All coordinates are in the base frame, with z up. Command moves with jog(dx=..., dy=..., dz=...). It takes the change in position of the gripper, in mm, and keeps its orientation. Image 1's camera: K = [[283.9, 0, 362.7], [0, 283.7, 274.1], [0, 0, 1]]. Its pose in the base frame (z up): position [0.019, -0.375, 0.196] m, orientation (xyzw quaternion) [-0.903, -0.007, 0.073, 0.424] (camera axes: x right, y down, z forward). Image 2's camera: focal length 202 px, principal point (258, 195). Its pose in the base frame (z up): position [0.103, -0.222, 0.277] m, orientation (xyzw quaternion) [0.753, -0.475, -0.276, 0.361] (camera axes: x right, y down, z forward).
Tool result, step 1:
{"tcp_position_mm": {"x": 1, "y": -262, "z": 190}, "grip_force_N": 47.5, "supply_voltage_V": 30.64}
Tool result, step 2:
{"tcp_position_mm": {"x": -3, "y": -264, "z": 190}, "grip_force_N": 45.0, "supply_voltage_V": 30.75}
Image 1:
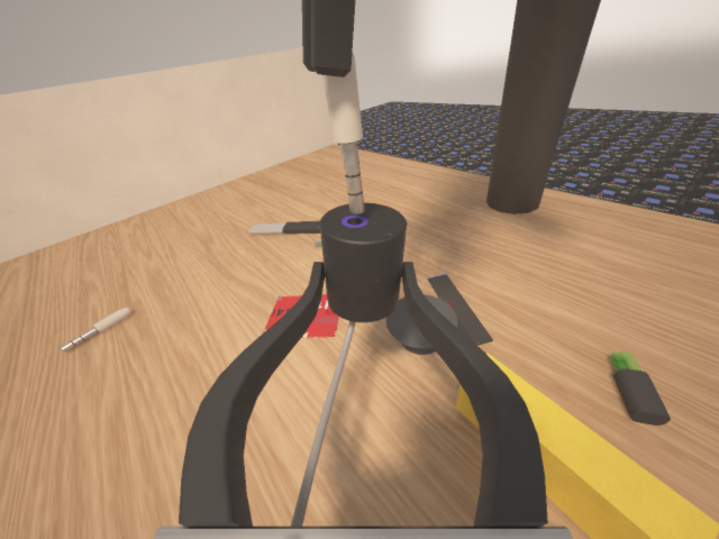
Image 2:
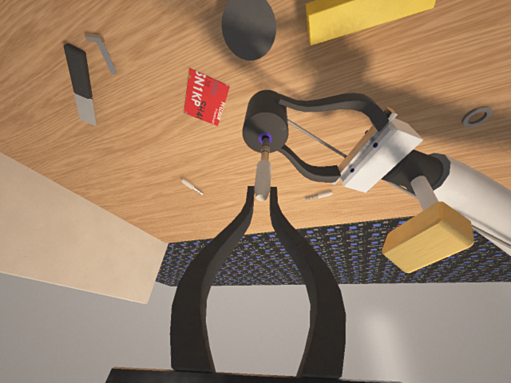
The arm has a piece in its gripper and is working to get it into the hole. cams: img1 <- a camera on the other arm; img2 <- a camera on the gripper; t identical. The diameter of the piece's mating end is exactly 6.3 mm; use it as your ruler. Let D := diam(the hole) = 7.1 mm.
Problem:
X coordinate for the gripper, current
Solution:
-3

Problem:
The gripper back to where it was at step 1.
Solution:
jog(dx=4, dy=2, dz=0)
